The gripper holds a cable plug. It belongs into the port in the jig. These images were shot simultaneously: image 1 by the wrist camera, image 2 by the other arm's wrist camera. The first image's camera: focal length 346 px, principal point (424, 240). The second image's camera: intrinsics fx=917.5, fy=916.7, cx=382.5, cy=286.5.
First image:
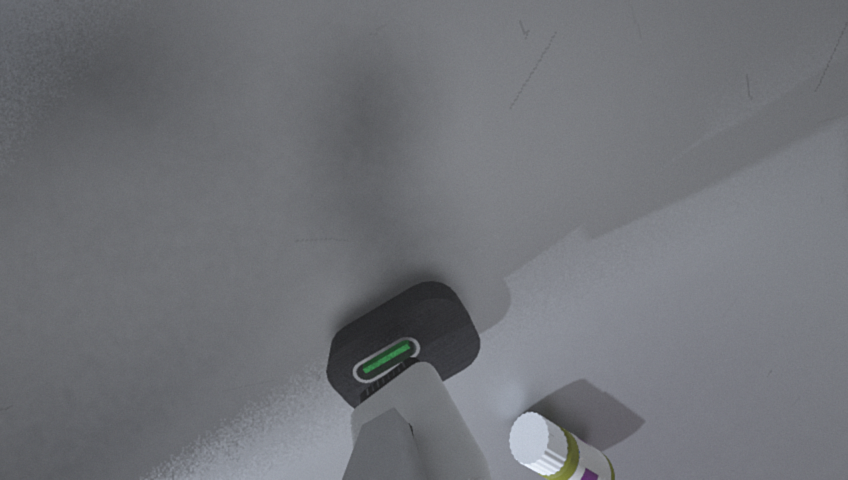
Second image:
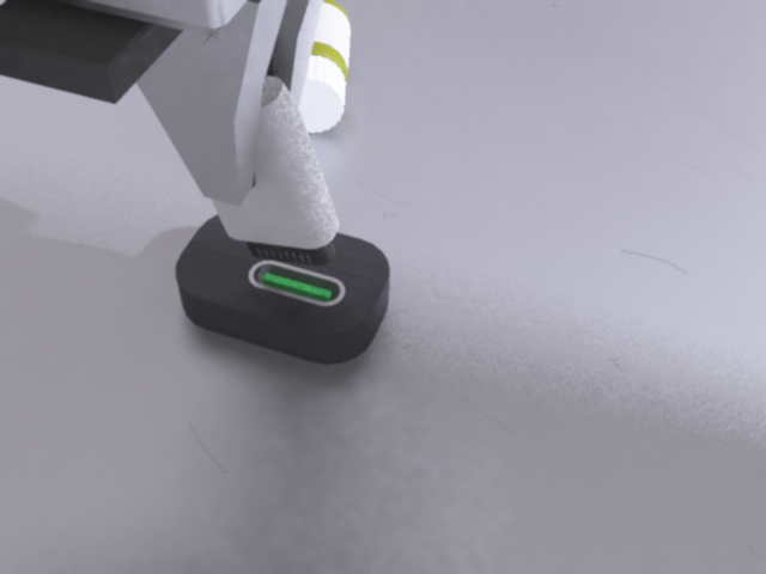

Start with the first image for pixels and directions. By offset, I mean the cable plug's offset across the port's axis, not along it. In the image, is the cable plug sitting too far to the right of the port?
Yes
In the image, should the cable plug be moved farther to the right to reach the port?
No
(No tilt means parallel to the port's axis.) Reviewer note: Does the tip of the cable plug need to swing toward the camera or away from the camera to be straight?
The tip needs to swing 11° toward the camera.
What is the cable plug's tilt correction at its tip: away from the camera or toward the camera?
The tip needs 11° toward the camera.
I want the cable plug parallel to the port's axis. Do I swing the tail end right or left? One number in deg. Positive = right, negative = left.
-7
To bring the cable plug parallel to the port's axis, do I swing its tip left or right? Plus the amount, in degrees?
right, 7°
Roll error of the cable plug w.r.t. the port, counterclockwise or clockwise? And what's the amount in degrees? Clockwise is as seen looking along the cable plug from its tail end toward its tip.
0°
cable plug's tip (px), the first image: (390, 381)
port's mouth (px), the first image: (386, 360)
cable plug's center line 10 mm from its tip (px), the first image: (396, 401)
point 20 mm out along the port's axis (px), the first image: (389, 407)
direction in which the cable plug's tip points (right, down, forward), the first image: [-0.26, -0.16, 0.95]
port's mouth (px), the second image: (296, 282)
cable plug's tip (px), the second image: (292, 252)
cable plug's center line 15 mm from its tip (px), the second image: (274, 208)
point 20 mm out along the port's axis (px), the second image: (292, 224)
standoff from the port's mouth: 10.0 mm
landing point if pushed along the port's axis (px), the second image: (294, 280)
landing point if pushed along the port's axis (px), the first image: (389, 360)
